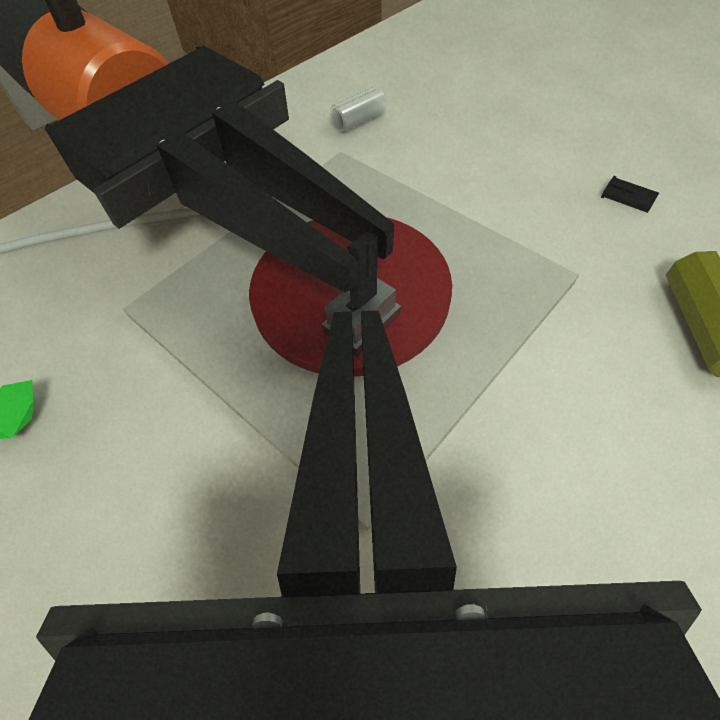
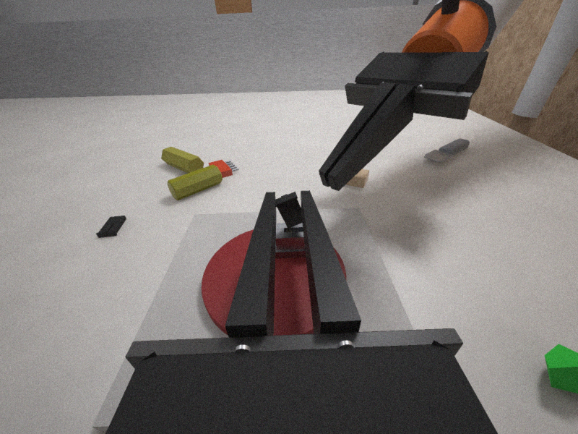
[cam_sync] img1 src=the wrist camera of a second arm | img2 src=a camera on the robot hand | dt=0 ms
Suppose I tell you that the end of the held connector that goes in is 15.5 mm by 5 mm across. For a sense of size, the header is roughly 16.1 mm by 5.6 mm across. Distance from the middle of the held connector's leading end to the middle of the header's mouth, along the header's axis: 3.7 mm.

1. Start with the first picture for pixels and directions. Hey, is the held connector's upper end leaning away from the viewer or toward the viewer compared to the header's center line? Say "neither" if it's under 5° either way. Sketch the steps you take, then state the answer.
Tip at (363, 300)
20 mm back along its center line: (363, 259)
If it were straight, that would be at (362, 269)
The difference has a component of 12.1 px away from the viewer
At about 1.75 px/mm, that's 12.1 / 1.75 = 6.9 mm
Its upper end leans asin(6.9 / 20) = 20° that way, so its tip points toward the viewer
Answer: away
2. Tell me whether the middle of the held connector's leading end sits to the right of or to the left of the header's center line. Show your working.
Tip at (363, 300), header at (360, 298)
Gap along the axis ≈ 3.7 mm
Pushed straight in, it lands at (364, 305)
Its miss has a component of 3.2 px to the right
Scale that way ≈ 2.17 px/mm
Offset = 3.2 / 2.17 = 1.5 mm
Answer: right
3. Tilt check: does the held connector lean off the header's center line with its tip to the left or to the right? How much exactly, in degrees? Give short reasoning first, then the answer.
Tip at (363, 300)
20 mm back along its center line: (363, 259)
If it were straight, that would be at (362, 269)
The difference has a component of 1.8 px to the right
At about 2.37 px/mm, that's 1.8 / 2.37 = 0.8 mm
Its upper end leans asin(0.8 / 20) = 2° that way, so its tip points to the left
Answer: left, 2°
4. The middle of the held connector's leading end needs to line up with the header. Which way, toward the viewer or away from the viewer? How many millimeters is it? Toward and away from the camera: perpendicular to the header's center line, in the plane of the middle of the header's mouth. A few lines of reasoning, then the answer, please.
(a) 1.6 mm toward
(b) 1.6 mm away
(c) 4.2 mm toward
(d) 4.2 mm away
The first picture: tip at (363, 300), header at (360, 298)
The second picture: tip at (296, 222), header at (294, 229)
Let g be the gap along the axis, d the offset away from the first picture's camera, and s the offset to the right in the first picture
s ≈ 1.5 mm
In the first picture it looks -0.9 mm out along the axis: 0.64 g + 0.77 d = -0.9
In the second picture it looks 5.4 mm out along the axis: 0.77 g - 0.45 d + 0.45 s = 5.4
Solving: g = 3.7 mm, d = -4.2 mm
Answer: d
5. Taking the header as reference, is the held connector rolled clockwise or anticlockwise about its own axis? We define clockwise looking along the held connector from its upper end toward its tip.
anticlockwise
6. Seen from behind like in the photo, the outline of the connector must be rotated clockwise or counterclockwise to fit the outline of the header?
clockwise
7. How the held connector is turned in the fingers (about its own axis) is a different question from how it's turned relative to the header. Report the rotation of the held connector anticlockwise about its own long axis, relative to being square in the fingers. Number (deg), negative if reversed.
12
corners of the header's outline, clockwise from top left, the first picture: (344, 306), (367, 285), (376, 291), (353, 312)
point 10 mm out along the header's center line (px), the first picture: (359, 284)
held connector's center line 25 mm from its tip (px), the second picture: (286, 202)
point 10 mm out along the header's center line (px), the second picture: (293, 219)
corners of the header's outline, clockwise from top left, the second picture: (283, 227), (304, 227), (304, 231), (283, 232)
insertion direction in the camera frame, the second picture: [0.03, 0.80, 0.60]
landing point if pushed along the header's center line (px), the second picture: (296, 226)
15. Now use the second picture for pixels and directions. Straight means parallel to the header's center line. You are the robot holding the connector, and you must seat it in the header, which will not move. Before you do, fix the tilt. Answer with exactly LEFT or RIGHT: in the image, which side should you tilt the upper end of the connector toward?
RIGHT
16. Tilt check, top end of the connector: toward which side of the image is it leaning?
Left
